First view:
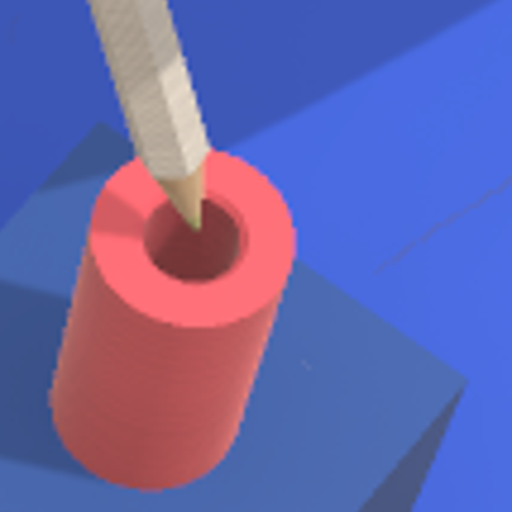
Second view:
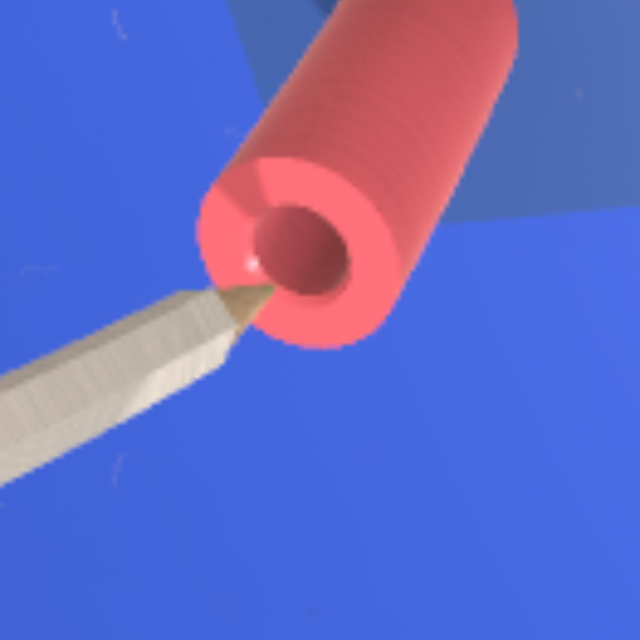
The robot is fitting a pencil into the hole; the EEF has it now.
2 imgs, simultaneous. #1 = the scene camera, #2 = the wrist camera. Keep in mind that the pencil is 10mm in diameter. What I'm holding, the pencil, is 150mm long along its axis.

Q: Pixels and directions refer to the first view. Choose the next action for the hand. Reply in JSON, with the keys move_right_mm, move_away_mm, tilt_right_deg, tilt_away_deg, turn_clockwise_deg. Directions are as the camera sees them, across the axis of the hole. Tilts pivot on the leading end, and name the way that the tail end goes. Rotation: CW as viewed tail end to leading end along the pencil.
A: {"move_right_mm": -0.2, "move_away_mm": 1.4, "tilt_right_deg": 20, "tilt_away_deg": -7, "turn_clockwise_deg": 0}

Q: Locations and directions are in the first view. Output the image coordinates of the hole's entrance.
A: (192, 235)

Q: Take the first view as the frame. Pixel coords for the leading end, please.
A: (196, 227)

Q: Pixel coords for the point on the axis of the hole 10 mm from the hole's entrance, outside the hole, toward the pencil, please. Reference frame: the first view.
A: (201, 203)

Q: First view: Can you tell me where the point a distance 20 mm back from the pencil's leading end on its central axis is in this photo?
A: (168, 138)

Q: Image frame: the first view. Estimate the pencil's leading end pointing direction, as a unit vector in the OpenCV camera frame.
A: [0.29, 0.61, 0.74]

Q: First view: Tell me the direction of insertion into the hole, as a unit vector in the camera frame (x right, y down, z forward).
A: [0.00, 0.45, 0.89]

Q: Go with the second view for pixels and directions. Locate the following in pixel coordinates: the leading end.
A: (272, 287)

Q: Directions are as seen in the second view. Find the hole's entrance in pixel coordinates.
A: (296, 255)

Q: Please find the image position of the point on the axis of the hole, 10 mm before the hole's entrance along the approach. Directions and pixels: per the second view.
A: (264, 305)

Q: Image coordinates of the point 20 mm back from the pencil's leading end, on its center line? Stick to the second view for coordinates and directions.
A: (186, 335)

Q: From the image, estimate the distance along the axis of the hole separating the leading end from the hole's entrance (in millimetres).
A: 5.3

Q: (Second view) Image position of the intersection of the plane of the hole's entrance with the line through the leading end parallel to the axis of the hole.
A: (289, 261)

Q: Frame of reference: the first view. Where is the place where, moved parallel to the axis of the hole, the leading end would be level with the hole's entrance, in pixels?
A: (191, 244)
